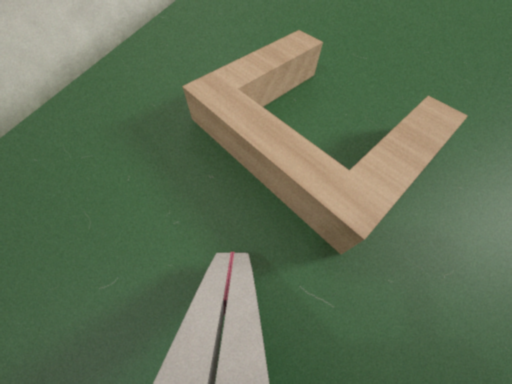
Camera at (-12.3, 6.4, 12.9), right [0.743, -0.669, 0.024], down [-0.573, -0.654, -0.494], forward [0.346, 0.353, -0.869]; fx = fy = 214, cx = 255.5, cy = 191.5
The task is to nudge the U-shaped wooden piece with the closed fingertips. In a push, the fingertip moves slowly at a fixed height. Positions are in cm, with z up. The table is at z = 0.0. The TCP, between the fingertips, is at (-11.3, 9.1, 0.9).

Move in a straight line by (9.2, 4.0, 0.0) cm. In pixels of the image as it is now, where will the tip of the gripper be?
(293, 136)

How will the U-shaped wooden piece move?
It slides along with almost no turn.
